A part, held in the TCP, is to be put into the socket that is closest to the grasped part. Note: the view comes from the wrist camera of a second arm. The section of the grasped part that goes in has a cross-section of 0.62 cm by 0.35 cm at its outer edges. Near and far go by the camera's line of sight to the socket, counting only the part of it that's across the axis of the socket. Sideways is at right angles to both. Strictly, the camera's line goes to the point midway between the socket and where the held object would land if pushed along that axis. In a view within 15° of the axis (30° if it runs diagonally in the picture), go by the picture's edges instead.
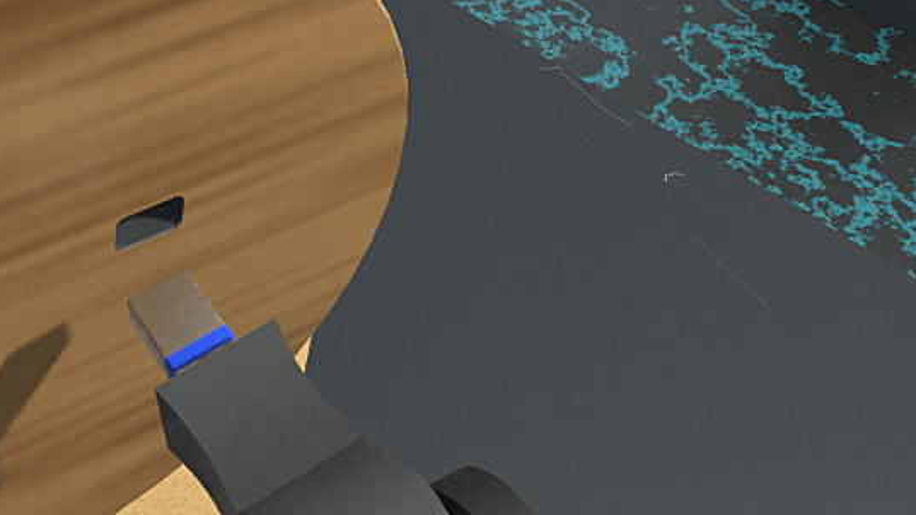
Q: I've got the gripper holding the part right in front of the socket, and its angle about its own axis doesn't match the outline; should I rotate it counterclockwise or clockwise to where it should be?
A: Rotate it 10° clockwise.
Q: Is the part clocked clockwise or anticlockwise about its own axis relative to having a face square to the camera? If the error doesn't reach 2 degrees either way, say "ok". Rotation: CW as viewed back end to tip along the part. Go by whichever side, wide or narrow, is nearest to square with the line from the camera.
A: clockwise
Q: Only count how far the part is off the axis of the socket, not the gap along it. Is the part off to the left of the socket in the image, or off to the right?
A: It's off to the left.
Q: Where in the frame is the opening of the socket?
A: [149, 223]
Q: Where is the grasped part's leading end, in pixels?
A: [157, 294]
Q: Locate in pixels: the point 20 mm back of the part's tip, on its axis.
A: [286, 479]
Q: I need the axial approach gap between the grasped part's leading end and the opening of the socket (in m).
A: 0.0074 m
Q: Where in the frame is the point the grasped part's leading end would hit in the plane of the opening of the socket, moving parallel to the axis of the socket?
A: [117, 237]
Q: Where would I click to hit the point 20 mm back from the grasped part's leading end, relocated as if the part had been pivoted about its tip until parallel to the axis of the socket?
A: [286, 479]
